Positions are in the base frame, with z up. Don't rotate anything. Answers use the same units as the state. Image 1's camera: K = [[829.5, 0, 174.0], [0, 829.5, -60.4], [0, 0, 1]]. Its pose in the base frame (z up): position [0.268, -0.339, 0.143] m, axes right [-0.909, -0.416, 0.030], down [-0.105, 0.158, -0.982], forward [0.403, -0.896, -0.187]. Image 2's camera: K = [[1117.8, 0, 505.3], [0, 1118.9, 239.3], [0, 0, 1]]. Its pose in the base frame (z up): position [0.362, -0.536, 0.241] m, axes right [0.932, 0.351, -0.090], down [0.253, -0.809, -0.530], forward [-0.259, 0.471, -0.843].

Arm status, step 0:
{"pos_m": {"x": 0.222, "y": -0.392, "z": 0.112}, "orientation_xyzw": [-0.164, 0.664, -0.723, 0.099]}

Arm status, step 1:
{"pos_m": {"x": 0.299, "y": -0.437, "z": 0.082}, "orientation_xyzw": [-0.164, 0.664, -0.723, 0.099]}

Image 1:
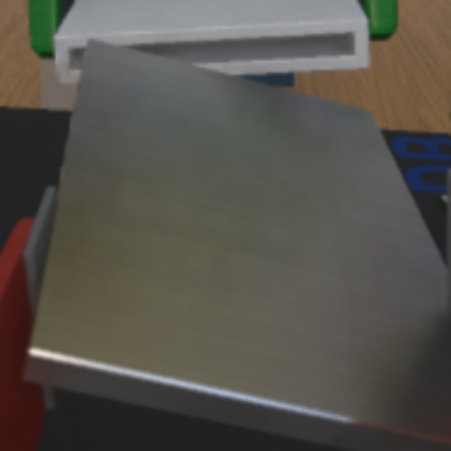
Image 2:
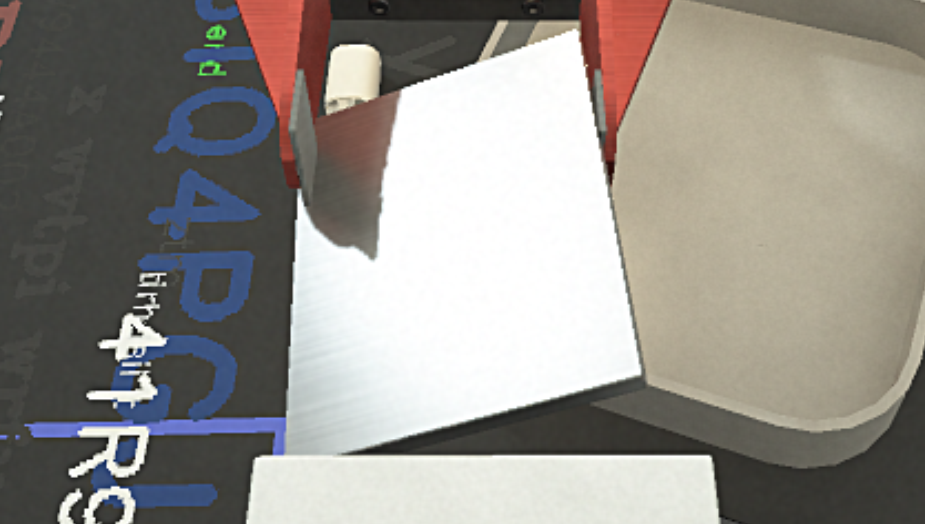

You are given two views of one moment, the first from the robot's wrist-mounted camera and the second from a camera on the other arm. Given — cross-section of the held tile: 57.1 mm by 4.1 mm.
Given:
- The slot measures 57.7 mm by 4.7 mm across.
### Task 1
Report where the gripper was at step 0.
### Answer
{"x": 0.222, "y": -0.392, "z": 0.112}
